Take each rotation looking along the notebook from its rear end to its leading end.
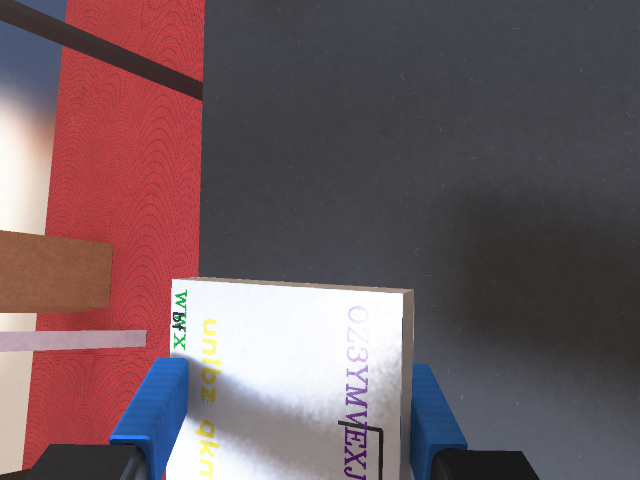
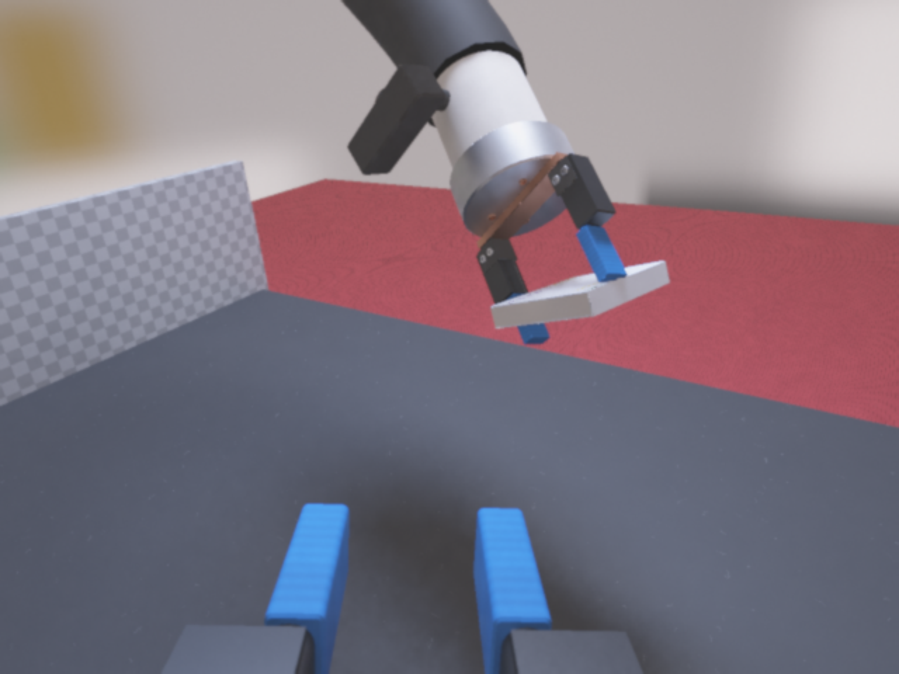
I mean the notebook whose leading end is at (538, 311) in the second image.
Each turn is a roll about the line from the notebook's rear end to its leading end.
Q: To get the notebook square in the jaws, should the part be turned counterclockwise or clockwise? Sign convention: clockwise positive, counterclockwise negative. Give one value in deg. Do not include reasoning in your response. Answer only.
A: +26.3

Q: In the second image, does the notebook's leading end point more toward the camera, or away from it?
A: toward
